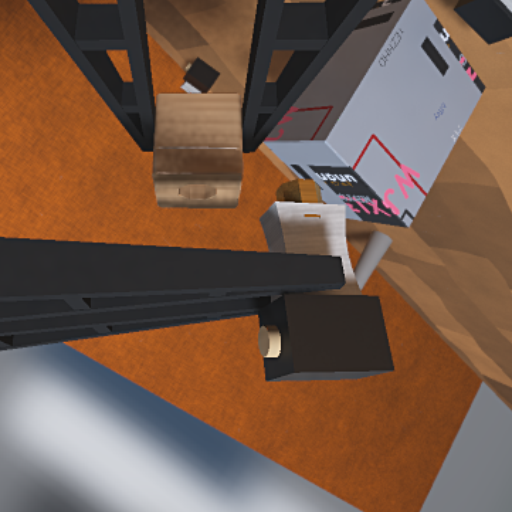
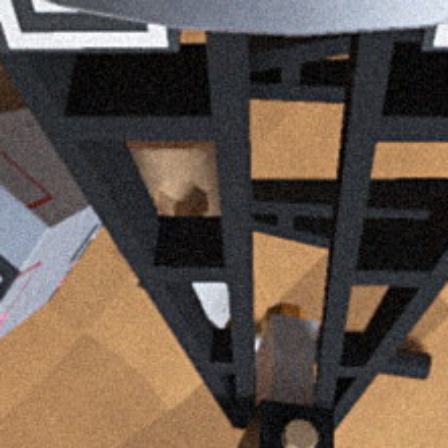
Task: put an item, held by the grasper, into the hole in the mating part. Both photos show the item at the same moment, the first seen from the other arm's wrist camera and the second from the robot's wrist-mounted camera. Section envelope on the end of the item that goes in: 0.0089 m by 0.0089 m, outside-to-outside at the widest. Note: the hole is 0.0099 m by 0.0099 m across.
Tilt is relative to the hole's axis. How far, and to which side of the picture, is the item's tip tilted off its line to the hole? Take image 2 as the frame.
2° to the left

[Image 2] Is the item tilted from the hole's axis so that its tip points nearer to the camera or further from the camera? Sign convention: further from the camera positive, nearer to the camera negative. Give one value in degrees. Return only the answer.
-4

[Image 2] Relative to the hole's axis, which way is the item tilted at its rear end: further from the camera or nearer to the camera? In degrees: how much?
4° further

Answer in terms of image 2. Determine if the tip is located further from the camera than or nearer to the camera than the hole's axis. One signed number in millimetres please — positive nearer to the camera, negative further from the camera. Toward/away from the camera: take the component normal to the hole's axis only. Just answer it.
-20.2

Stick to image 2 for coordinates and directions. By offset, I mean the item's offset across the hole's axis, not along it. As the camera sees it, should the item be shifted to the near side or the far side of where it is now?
the near side

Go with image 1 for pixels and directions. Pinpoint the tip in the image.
[297, 187]

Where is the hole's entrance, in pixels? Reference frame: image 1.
[197, 192]

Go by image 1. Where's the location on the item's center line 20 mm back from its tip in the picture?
[311, 275]

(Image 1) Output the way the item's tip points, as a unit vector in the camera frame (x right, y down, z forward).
[-0.04, -0.91, 0.42]

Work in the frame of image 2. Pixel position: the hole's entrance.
[181, 202]

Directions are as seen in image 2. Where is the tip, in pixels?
[285, 315]

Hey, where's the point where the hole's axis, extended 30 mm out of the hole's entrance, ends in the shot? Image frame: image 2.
[163, 329]

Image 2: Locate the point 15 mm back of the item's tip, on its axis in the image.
[284, 379]

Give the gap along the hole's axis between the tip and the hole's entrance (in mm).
7.5

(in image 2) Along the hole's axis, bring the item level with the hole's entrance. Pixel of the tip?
[286, 287]

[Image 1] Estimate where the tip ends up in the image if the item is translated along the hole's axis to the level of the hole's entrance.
[295, 157]

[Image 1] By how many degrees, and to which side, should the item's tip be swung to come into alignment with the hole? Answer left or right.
5 degrees, right

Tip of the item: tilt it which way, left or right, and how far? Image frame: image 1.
5° to the right
